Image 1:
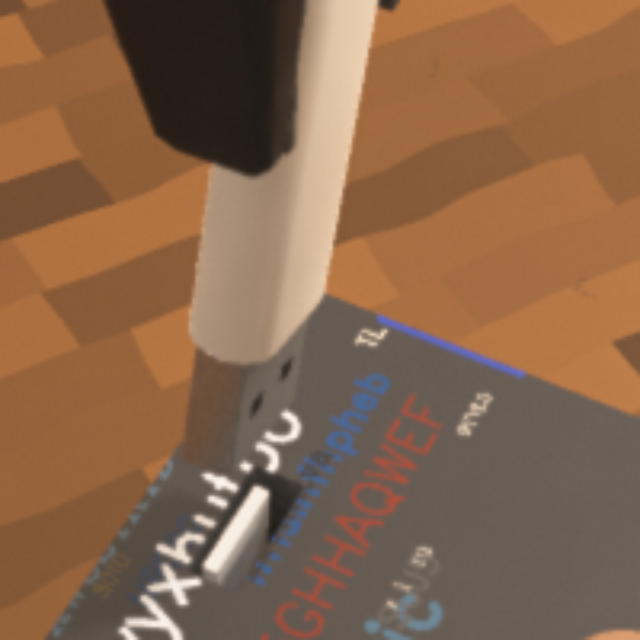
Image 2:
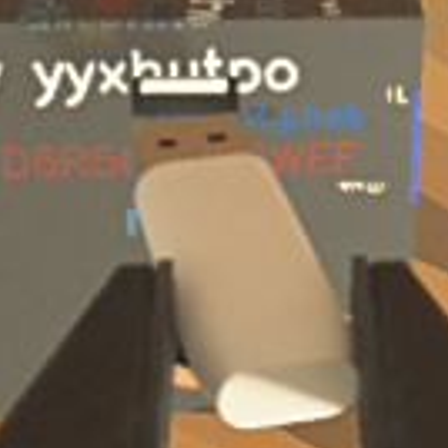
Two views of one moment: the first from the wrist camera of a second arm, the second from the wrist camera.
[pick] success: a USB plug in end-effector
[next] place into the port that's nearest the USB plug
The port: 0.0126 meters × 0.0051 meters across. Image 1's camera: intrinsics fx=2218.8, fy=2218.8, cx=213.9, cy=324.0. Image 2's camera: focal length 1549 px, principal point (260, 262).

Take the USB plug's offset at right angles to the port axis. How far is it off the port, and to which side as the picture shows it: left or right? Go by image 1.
0.8 mm to the left
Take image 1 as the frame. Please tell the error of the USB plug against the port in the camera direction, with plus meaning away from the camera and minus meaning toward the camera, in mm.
+0.8 mm
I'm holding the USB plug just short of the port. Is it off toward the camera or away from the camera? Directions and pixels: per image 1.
It's off away from the camera.
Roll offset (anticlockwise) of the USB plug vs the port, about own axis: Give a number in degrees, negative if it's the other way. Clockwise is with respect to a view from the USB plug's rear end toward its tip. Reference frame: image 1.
0.0
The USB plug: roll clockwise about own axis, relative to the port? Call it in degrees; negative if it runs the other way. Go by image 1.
0.0
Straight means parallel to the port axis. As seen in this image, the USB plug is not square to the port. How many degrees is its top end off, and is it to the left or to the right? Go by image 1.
6.2 degrees, to the right
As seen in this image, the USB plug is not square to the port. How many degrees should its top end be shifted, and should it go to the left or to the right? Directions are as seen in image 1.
6.2 degrees, to the left
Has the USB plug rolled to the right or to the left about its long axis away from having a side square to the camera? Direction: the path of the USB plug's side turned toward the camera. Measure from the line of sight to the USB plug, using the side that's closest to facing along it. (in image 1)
left
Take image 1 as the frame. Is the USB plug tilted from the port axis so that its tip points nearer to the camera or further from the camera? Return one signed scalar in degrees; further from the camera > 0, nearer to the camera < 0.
-11.0
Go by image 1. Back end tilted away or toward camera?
away
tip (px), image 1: (237, 429)
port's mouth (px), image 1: (245, 527)
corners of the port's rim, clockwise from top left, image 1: (253, 464), (305, 486), (237, 593), (184, 569)
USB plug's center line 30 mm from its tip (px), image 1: (287, 121)
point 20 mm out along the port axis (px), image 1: (248, 378)
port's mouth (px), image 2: (184, 96)
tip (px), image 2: (182, 135)
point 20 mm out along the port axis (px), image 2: (177, 177)
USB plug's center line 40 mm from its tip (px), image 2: (267, 340)
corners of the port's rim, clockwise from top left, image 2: (128, 76), (238, 75), (239, 115), (130, 116)
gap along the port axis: 12.4 mm
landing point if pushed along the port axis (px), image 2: (186, 87)
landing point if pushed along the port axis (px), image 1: (236, 519)
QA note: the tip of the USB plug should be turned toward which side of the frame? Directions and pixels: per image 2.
Right
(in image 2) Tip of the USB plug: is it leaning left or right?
Left.
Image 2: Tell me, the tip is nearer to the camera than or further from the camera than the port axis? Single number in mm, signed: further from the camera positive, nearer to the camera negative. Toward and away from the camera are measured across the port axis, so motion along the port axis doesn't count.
-1.1
